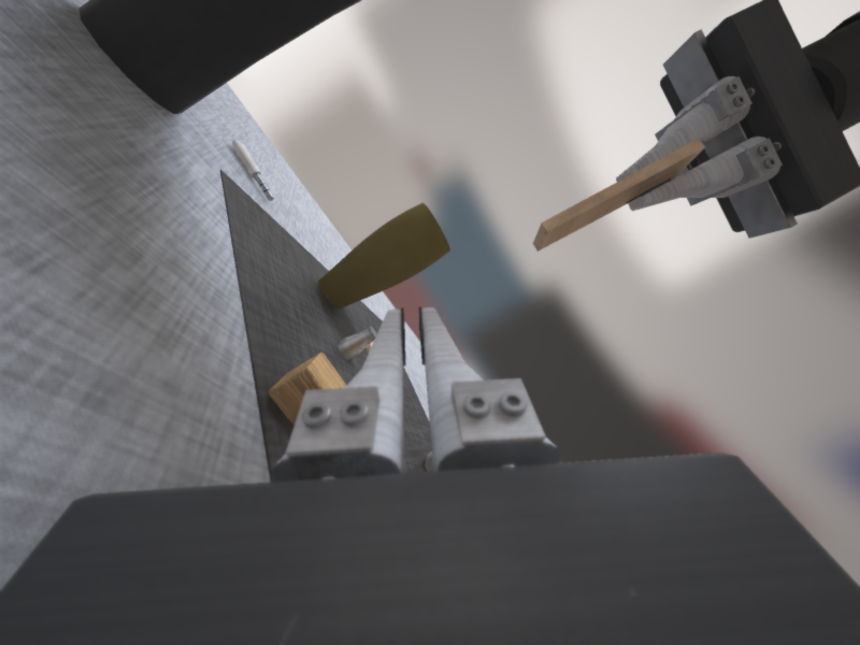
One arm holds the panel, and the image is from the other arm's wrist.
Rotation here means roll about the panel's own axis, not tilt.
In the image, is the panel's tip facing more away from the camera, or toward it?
toward
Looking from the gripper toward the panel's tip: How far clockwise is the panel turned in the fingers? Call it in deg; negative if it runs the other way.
15
